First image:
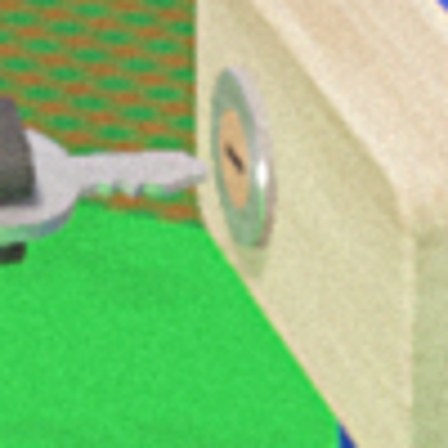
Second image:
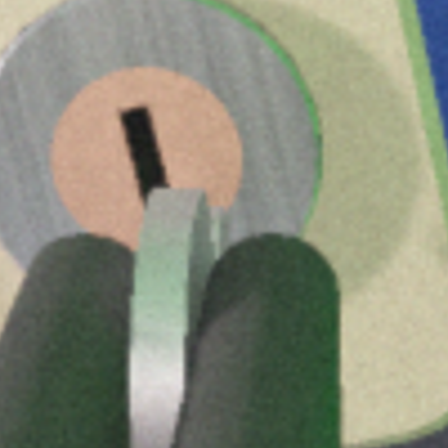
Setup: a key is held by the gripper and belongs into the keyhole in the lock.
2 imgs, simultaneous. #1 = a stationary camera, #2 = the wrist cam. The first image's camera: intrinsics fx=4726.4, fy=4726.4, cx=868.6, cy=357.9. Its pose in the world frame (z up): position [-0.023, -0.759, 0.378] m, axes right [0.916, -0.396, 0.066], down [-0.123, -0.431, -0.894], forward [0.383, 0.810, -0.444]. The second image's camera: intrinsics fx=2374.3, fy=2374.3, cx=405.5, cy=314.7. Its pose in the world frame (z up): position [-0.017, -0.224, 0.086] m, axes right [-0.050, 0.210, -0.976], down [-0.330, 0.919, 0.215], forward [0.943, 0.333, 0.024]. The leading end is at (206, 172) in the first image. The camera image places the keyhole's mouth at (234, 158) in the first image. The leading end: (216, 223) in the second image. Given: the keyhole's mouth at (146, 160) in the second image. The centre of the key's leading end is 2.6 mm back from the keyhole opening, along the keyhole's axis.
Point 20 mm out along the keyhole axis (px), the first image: (93, 174)
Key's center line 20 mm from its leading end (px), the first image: (65, 179)
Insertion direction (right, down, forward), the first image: [0.92, -0.12, 0.38]
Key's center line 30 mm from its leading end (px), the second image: (179, 387)
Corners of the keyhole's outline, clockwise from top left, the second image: (117, 110), (148, 103), (175, 209), (145, 216)
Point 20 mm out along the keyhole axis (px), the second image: (130, 243)
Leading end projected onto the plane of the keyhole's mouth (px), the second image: (217, 212)
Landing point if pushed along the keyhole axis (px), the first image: (224, 170)
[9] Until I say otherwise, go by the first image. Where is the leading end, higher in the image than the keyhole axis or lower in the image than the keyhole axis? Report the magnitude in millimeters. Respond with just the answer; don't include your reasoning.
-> Lower, 1.5 mm
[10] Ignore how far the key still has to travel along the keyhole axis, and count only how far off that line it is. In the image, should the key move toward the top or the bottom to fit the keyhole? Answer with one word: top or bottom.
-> top
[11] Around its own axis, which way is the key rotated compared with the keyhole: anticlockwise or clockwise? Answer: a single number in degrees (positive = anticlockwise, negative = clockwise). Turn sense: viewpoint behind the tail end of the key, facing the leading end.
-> -12.1
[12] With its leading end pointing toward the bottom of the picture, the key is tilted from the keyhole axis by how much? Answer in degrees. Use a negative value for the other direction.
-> 3.7
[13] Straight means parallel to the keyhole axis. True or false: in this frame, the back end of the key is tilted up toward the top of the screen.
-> True
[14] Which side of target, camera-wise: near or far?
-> Far.
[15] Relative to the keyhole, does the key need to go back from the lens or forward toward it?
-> Forward toward the lens, 6.2 mm.
